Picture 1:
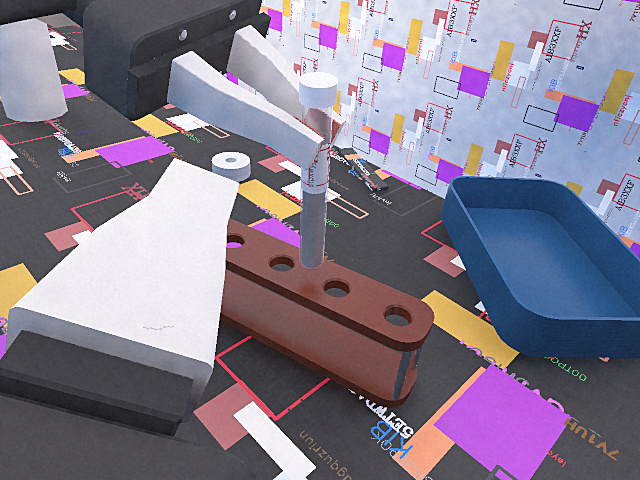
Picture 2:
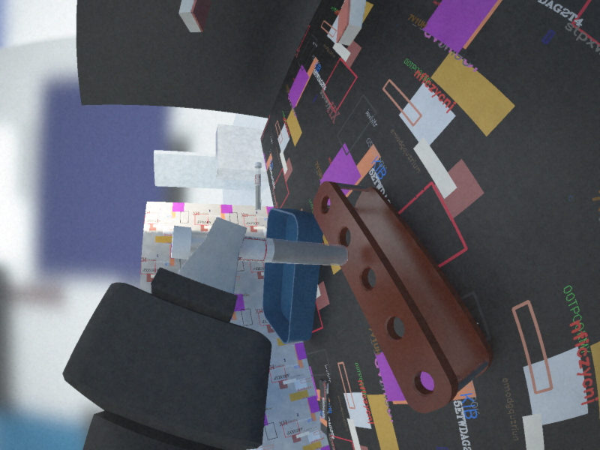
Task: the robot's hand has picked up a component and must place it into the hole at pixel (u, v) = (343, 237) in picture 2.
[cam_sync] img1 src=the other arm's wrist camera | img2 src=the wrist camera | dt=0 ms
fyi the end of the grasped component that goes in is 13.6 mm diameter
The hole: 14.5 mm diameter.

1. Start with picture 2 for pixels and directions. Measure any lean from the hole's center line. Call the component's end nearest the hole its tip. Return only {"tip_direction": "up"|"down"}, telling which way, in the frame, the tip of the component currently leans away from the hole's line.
{"tip_direction": "down"}

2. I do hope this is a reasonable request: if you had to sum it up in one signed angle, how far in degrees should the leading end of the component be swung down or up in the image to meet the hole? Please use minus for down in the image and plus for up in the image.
+5°

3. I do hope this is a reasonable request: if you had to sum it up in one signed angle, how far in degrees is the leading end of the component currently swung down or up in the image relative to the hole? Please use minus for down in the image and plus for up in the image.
-5°

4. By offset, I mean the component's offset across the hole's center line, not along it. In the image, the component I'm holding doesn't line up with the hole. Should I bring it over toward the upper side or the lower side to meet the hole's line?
upper

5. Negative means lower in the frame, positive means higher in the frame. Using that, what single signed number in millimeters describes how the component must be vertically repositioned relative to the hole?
+12.6 mm

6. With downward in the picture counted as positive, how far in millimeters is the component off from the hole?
+12.6 mm

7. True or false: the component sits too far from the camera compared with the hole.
False

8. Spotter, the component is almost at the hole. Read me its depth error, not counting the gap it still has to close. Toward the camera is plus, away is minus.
+12.2 mm

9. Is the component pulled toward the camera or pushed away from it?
pulled

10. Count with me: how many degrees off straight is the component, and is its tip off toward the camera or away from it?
4 degrees, away from the camera.
